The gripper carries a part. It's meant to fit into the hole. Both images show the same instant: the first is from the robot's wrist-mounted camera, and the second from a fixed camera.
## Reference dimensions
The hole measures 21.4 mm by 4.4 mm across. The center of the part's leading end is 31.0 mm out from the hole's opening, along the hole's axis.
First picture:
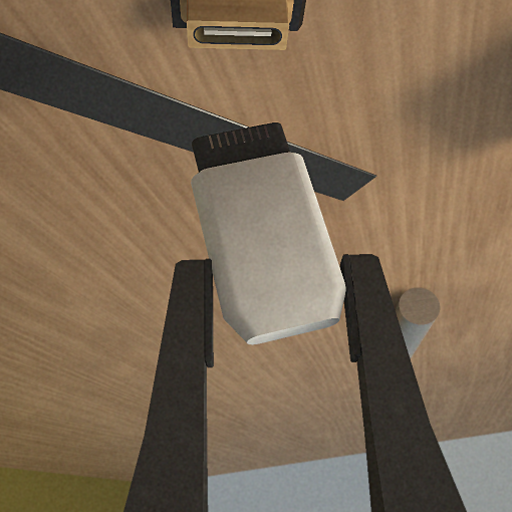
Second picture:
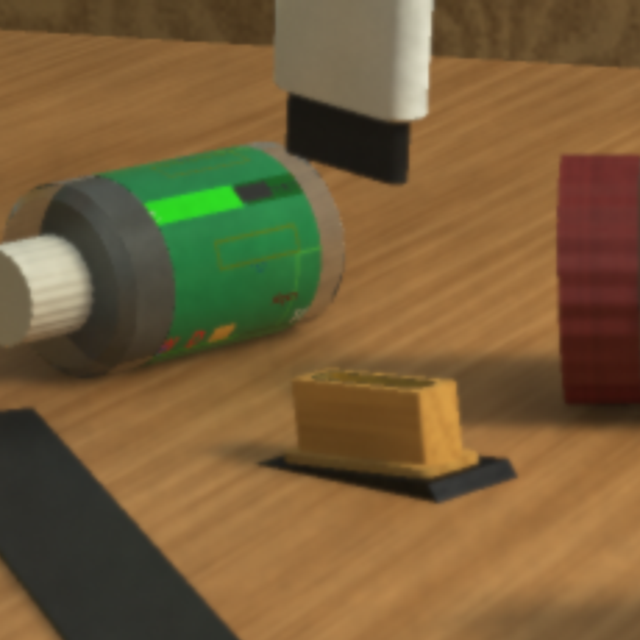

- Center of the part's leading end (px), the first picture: (236, 134)
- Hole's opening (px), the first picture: (237, 35)
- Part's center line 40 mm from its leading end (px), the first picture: (282, 292)
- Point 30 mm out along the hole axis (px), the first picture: (241, 131)
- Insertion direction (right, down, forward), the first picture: [-0.04, -0.91, 0.40]
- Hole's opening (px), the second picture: (372, 380)
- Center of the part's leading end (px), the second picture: (346, 167)
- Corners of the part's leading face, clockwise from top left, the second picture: (280, 152), (299, 147), (412, 181), (393, 187)
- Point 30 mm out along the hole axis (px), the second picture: (351, 174)
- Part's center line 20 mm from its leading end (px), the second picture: (352, 30)
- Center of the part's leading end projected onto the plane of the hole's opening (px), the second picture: (367, 379)
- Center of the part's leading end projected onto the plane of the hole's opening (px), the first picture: (233, 35)

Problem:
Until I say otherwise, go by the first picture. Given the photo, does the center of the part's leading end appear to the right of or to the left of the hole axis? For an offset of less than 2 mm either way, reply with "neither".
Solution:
neither

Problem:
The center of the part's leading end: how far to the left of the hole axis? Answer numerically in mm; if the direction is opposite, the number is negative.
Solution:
1

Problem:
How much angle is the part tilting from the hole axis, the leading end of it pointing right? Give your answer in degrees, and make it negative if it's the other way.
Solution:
-12

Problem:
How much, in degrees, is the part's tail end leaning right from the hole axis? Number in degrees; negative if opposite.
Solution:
12

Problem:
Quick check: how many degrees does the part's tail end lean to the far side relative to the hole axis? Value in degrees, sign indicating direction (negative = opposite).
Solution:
1

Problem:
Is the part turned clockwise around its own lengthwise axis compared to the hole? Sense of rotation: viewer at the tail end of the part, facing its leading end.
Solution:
No

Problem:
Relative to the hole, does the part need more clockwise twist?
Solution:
Yes.

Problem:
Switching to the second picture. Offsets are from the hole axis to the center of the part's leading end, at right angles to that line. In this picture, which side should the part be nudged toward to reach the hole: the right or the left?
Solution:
It should be nudged toward the right.

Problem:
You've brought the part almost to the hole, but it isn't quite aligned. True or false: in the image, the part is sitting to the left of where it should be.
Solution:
True
